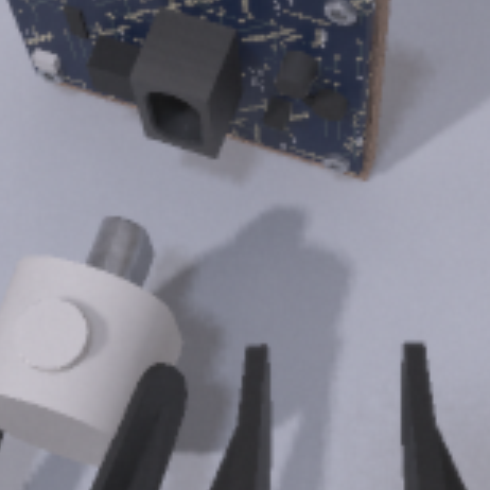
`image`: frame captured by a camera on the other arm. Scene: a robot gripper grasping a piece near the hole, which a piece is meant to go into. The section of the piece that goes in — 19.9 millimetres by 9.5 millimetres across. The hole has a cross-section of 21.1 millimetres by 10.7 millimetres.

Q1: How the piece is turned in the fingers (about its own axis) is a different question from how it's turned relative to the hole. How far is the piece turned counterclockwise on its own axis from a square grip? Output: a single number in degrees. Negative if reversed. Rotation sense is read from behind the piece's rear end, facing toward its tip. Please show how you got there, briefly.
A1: Across its tip, its midline runs from (108, 229) to (150, 242)
Square in the fingers, that would run from (111, 233) to (148, 238)
So it's rolled about 20° clockwise
Answer: -20
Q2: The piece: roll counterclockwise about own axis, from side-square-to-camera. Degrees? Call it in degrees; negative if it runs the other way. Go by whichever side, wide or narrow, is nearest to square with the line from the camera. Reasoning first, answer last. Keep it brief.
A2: Across its tip, its midline runs from (108, 229) to (150, 242)
Square to the camera, that would run from (108, 227) to (150, 244)
So it's rolled about 15° counterclockwise
Answer: 15
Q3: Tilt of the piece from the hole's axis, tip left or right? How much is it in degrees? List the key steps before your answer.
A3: Tip at (129, 236)
30 mm back along its center line: (78, 372)
If it were straight, that would be at (74, 371)
The difference has a component of 4.1 px right
At about 5.17 px/mm, that's 4.1 / 5.17 = 0.8 mm
Its rear end leans asin(0.8 / 30) = 2° that way, so its tip points left
Answer: 2° left
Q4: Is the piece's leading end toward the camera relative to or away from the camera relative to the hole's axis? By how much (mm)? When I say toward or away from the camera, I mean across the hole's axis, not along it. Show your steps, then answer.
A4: Tip at (129, 236), hole at (174, 120)
Gap along the axis ≈ 26.1 mm
Pushed straight in, it lands at (175, 124)
Its miss has a component of 3.7 px away from the camera
Scale that way ≈ 1.89 px/mm
Offset = 3.7 / 1.89 = 2.0 mm
Answer: 2.0 mm away
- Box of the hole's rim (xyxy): [147, 93, 201, 145]
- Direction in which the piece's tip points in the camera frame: [0.30, -0.92, 0.27]
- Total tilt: 2°
